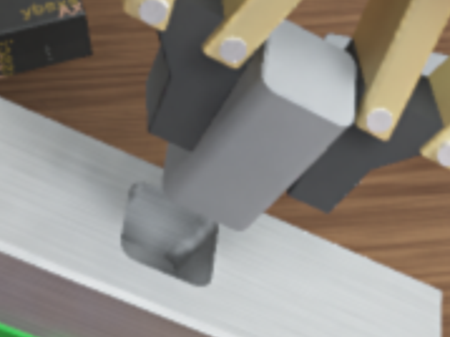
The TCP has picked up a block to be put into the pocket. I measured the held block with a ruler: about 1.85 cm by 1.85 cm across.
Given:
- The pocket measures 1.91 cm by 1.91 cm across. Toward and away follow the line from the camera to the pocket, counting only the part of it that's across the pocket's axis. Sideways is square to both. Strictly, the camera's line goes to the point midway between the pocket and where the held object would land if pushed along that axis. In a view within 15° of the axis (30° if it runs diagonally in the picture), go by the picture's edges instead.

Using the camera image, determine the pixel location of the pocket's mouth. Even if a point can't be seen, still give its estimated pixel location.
(170, 234)
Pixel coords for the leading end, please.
(208, 180)
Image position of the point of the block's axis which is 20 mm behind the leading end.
(265, 118)
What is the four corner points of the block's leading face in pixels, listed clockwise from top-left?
(172, 126), (252, 165), (244, 235), (160, 196)
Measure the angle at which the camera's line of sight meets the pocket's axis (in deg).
45
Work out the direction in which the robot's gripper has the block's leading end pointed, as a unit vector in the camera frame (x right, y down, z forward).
[-0.59, 0.56, 0.58]
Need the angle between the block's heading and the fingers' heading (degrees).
17
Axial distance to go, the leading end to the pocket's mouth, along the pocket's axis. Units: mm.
12.9 mm
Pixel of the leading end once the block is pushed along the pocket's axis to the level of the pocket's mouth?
(174, 218)
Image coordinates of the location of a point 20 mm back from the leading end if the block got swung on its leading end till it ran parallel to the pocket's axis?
(262, 118)
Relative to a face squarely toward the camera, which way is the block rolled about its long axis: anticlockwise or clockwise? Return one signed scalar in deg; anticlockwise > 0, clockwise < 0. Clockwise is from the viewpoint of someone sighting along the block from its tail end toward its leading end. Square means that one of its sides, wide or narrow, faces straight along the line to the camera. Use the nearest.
25
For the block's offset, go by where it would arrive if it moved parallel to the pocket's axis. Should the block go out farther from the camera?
No
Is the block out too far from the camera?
Yes
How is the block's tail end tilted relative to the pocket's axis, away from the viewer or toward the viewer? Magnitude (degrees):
1 degree away
